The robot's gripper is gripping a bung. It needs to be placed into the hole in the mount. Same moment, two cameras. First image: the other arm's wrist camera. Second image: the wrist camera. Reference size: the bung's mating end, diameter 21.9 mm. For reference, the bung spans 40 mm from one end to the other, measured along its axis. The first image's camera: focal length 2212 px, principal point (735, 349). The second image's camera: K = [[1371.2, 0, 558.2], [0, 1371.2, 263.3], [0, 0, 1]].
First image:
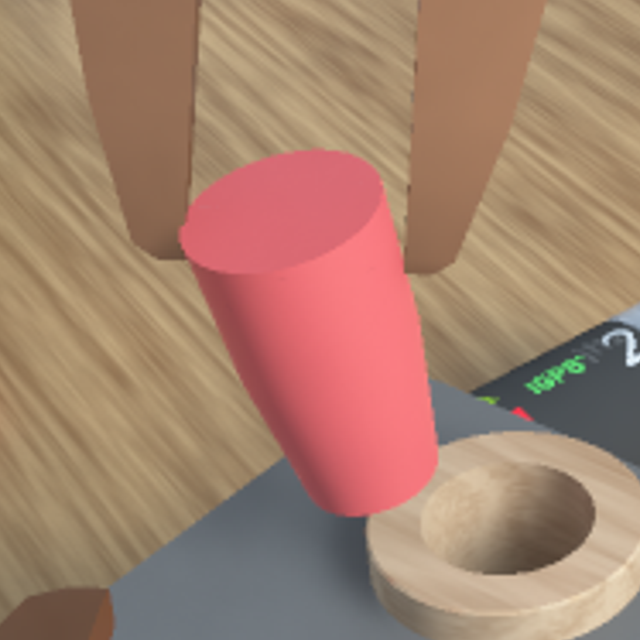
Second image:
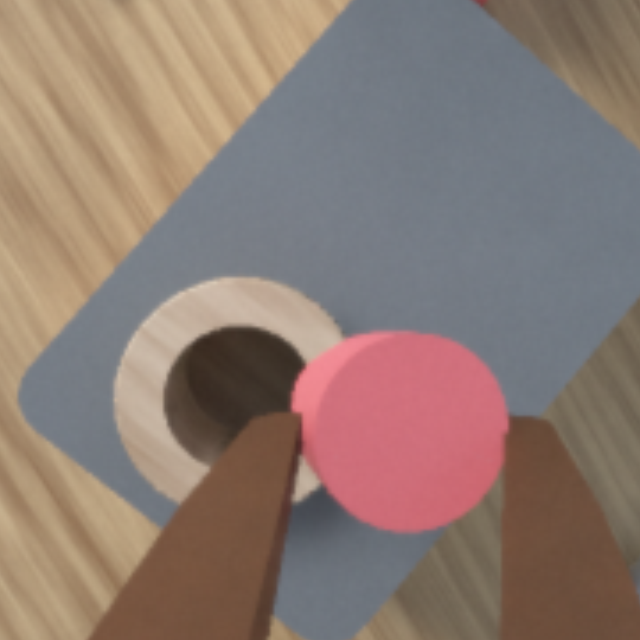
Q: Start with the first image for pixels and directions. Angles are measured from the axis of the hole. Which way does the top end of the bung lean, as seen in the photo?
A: Left

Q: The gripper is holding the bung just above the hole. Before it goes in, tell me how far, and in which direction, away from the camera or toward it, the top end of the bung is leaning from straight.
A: 2 degrees, toward the camera

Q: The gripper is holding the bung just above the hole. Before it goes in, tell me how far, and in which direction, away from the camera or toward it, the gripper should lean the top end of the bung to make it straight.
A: 2 degrees, away from the camera

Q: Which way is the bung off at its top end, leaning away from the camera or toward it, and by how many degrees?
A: Toward the camera, 2°

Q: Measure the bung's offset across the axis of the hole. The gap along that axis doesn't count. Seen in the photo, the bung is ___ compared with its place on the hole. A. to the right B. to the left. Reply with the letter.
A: B

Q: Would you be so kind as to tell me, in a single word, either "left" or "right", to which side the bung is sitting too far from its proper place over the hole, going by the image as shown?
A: left

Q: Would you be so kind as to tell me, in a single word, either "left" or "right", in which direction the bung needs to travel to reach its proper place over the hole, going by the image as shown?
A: right
